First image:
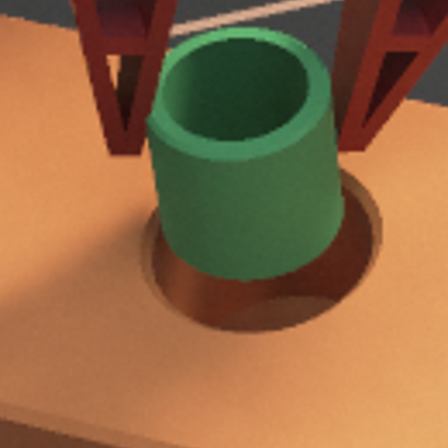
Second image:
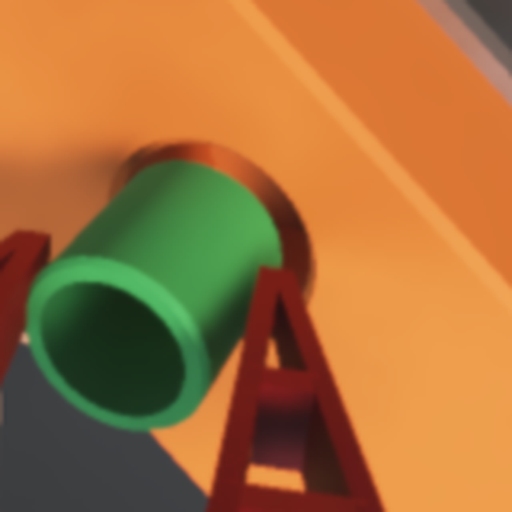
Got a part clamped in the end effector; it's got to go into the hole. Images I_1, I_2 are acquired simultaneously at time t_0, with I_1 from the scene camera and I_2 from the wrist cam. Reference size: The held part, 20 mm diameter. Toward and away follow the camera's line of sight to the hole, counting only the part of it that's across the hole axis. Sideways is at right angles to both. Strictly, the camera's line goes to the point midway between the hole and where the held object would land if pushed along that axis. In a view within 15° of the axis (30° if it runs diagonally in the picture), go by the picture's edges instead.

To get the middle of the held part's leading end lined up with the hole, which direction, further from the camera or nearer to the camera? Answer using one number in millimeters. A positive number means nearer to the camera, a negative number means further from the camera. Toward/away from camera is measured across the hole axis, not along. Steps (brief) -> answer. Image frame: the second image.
The second image: leading end at [197, 239], hole at [207, 243]
The first image: leading end at [252, 213], hole at [261, 240]
Let g be the gap along the axis, d the offset away from the second image's camera, and s the offset to the right in the second image
s ≈ -1.1 mm
In the second image it looks 0.4 mm out along the axis: 0.7 g + 0.72 d = 0.4
In the first image it looks 3.2 mm out along the axis: 0.69 g - 0.66 d - 0.3 s = 3.2
Solving: g = 2.4 mm, d = -1.8 mm
=> -1.8

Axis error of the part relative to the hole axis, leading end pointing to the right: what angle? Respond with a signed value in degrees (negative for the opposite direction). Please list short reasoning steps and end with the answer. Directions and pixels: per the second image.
Leading end at [197, 239]
10 mm back along its center line: [155, 294]
If it were straight, that would be at [150, 292]
The difference has a component of 4.7 px to the right
At about 9.76 px/mm, that's 4.7 / 9.76 = 0.5 mm
Its tail end leans asin(0.5 / 10) = 3° that way, so its leading end points to the left
=> -3
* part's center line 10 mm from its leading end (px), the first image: [243, 148]
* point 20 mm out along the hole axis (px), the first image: [233, 112]
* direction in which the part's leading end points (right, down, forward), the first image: [0.03, 0.63, 0.78]
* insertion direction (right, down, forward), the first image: [0.08, 0.62, 0.78]
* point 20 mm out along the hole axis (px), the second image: [109, 356]
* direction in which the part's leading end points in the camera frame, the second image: [0.31, -0.35, 0.88]
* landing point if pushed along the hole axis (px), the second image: [207, 228]
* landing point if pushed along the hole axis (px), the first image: [255, 227]
